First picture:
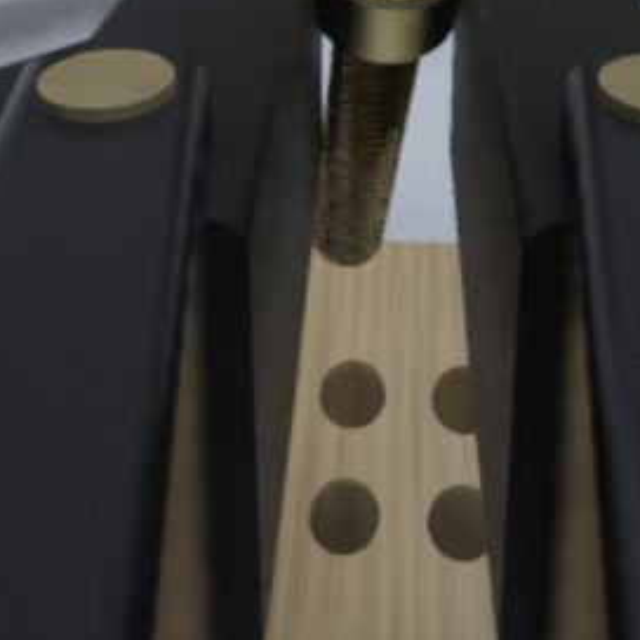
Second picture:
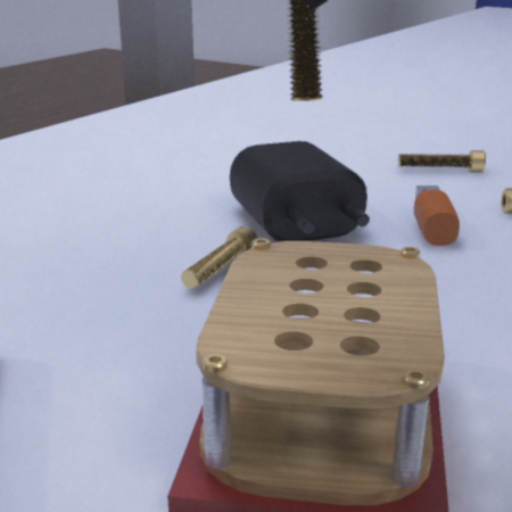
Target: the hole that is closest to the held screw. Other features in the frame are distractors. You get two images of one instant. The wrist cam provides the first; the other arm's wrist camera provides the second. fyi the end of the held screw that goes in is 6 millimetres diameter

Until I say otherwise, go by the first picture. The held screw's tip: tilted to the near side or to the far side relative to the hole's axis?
near side
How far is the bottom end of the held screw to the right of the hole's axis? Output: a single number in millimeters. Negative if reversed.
0.3
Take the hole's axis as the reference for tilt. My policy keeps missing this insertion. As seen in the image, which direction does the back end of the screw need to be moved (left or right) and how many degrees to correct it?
Left, 6 degrees
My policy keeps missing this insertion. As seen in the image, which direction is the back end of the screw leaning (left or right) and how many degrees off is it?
Right, 6 degrees
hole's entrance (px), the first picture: [352, 394]
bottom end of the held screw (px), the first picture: [347, 235]
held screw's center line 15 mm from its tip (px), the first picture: [363, 135]
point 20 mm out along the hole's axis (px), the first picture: [349, 330]
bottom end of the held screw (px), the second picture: [306, 99]
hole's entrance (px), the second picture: [300, 311]
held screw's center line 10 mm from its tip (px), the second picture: [304, 39]
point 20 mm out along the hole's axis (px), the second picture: [303, 217]
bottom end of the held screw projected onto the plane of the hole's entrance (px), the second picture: [300, 310]
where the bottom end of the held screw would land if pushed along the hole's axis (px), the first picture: [355, 393]
